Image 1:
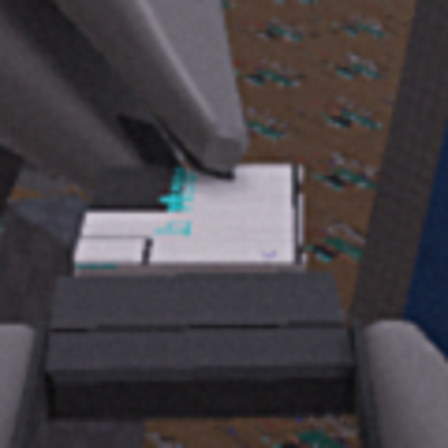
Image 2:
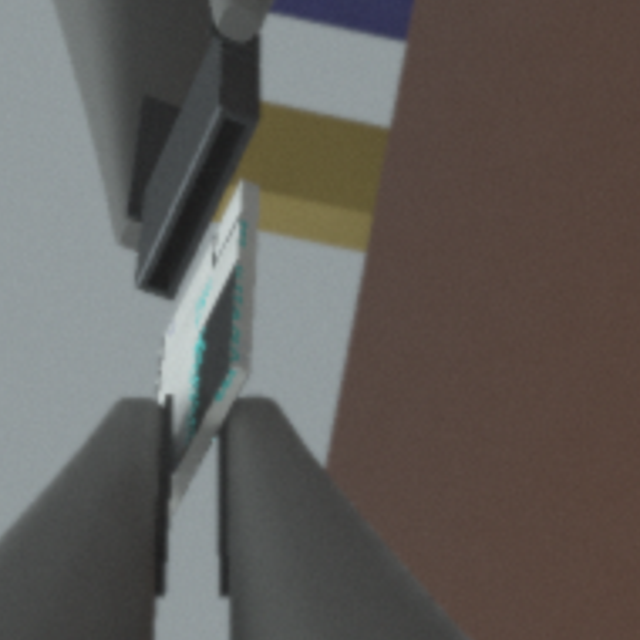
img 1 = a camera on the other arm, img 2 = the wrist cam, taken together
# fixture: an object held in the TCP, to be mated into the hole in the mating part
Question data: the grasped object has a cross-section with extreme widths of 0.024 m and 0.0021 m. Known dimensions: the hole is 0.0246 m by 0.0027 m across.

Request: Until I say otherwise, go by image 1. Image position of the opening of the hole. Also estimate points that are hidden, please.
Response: (195, 295)

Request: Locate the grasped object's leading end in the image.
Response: (188, 270)

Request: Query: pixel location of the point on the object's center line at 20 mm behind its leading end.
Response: (196, 207)

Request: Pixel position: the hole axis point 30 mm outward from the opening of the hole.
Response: (189, 197)

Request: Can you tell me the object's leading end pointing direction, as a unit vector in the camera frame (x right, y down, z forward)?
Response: [-0.03, 0.37, -0.93]

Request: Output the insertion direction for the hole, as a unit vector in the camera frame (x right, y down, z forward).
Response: [0.03, 0.36, -0.93]

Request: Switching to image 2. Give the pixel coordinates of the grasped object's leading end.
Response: (209, 265)

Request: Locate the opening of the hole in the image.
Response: (195, 208)

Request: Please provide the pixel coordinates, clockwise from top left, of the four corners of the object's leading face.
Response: (242, 178), (260, 185), (179, 345), (162, 340)

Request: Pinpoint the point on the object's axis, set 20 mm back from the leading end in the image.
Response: (199, 379)

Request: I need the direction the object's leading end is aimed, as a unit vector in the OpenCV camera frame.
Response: [0.06, -0.61, 0.79]

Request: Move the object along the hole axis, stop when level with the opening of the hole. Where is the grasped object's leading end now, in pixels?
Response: (211, 210)

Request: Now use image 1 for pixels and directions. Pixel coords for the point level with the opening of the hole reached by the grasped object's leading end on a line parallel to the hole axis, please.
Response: (190, 313)

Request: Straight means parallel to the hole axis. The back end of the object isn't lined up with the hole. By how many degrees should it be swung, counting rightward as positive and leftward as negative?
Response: -3°

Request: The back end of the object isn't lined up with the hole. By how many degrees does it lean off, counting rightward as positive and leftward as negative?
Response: +3°

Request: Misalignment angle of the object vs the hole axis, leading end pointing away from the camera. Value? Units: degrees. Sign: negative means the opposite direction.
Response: 0

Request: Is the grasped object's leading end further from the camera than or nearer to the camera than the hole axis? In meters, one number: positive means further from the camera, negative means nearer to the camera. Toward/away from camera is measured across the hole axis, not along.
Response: 0.002

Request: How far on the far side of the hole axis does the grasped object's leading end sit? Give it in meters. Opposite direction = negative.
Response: 0.002

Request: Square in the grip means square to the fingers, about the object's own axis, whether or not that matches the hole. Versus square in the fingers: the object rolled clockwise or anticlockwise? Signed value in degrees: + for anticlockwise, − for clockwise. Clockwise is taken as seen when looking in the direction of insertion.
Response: -22

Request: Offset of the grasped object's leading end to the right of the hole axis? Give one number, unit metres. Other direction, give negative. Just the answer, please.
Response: -0.001
